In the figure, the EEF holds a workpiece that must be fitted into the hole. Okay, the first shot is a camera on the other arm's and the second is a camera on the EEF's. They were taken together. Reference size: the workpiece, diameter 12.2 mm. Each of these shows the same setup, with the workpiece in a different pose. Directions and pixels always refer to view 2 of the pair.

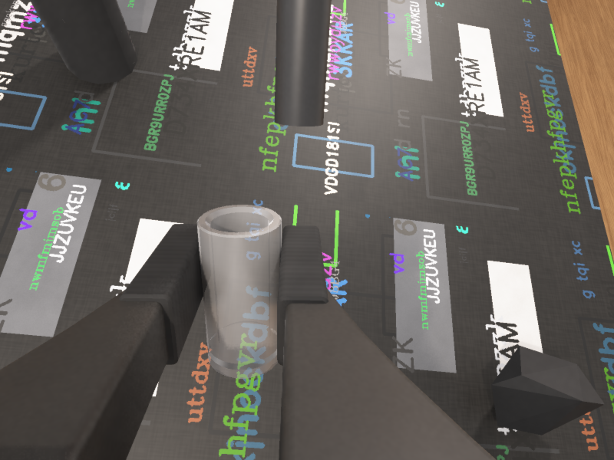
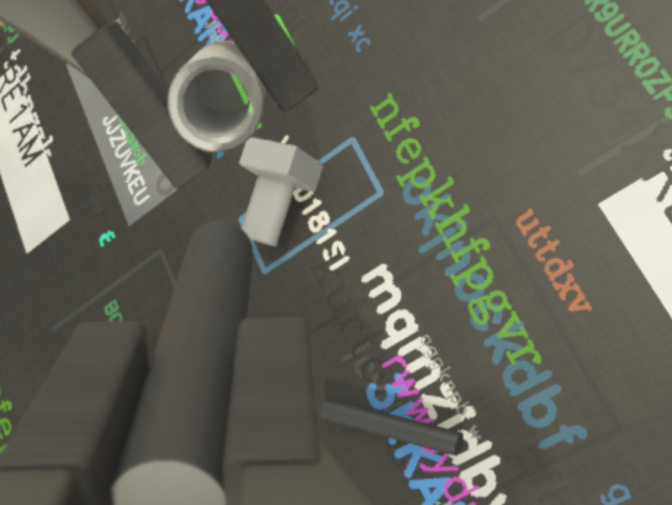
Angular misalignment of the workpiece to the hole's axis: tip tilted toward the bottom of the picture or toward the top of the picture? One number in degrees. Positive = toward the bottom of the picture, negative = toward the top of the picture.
-2
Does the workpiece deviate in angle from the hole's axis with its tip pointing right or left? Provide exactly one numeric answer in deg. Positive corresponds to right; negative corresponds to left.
0
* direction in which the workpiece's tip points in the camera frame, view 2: [-0.01, -0.43, 0.90]

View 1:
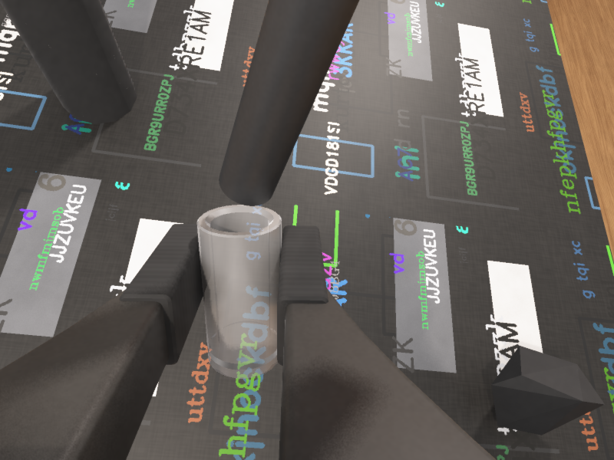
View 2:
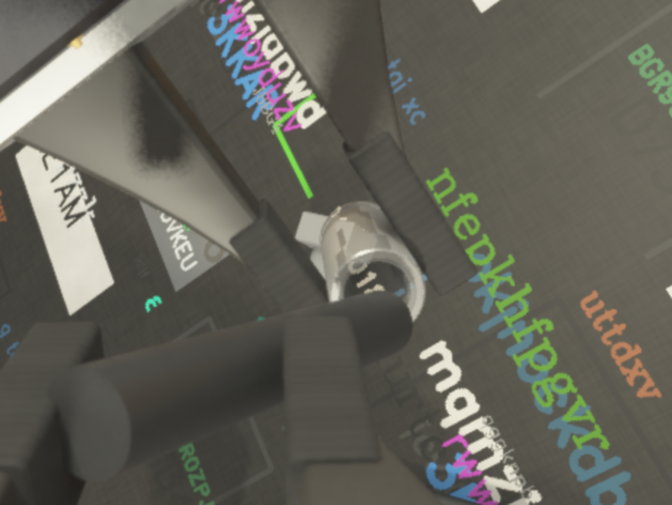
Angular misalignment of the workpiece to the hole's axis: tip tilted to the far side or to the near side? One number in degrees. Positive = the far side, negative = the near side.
23
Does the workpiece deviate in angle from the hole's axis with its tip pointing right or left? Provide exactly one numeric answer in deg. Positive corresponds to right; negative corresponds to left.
25
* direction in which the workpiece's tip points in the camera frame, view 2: [0.51, -0.14, 0.85]

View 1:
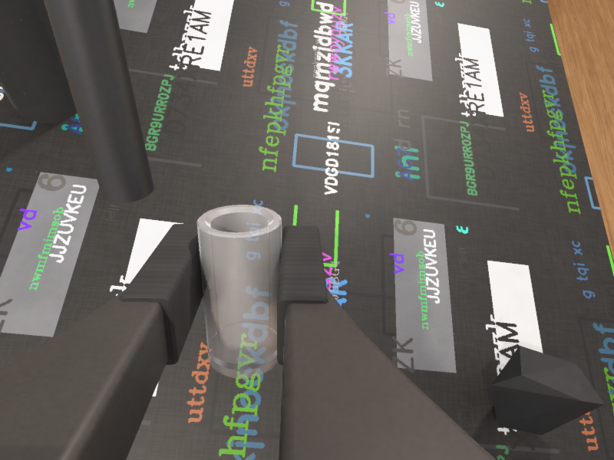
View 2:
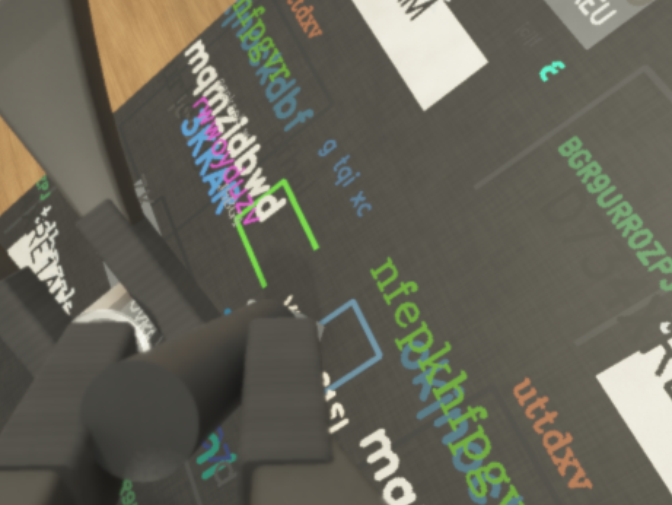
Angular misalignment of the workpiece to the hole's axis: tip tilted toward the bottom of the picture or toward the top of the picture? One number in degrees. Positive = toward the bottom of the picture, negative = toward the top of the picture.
9
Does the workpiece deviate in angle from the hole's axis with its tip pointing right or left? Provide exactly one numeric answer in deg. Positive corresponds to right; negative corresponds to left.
5
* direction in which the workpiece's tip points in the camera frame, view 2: [0.14, -0.11, 0.98]
